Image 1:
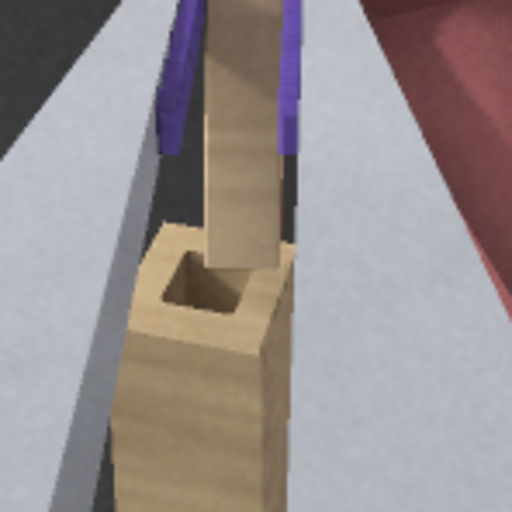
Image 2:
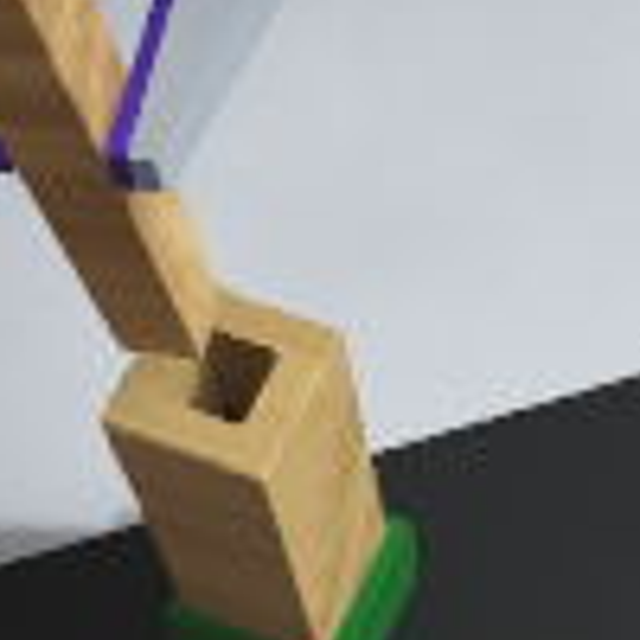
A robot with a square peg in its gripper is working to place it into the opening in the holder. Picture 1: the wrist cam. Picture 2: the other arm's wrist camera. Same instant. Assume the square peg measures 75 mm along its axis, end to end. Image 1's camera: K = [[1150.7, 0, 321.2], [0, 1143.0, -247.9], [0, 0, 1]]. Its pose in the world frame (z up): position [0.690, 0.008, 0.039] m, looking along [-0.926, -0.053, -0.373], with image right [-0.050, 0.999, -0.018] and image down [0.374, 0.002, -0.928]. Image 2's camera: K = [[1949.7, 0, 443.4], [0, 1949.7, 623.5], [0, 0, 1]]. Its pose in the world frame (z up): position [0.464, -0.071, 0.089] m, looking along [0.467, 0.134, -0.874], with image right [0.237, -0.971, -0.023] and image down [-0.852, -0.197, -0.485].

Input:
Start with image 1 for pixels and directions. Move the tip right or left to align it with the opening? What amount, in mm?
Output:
left, 4.5 mm
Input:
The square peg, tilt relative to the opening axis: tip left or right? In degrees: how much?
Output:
left, 2°
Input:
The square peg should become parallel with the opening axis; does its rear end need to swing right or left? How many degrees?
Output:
left, 2°
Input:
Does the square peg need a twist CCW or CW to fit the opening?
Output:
It needs a 13° twist CW.
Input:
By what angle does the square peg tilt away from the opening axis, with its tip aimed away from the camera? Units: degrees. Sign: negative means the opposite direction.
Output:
-5
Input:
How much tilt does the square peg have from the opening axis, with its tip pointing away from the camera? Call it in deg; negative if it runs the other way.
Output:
-5
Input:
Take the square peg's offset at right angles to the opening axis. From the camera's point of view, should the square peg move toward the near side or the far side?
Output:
Toward the far side.
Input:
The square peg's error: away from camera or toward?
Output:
Toward the camera.
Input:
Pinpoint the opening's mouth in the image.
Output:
(208, 281)
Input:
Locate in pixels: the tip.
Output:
(243, 249)
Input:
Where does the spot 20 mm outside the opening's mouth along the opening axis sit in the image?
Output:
(205, 147)
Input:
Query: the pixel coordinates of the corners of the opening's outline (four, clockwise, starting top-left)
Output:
(185, 249), (256, 262), (233, 315), (158, 301)
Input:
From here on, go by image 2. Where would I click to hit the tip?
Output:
(171, 317)
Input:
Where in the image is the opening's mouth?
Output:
(221, 374)
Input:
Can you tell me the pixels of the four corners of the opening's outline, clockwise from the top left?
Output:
(200, 323), (281, 352), (241, 427), (159, 396)
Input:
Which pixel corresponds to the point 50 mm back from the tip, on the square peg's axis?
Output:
(25, 31)
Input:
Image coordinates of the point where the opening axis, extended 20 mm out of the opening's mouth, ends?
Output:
(185, 270)
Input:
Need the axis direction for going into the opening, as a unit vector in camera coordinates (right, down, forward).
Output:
[0.07, 0.39, 0.92]
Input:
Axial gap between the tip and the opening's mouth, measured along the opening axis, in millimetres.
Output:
6.8 mm
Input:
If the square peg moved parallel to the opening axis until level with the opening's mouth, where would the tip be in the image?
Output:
(183, 351)
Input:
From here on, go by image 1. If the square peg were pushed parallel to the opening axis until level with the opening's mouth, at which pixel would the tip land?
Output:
(244, 294)
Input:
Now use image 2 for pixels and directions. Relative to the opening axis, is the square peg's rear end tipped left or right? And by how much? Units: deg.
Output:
left, 4°
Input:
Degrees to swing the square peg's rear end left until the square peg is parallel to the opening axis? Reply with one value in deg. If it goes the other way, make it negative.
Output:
-4
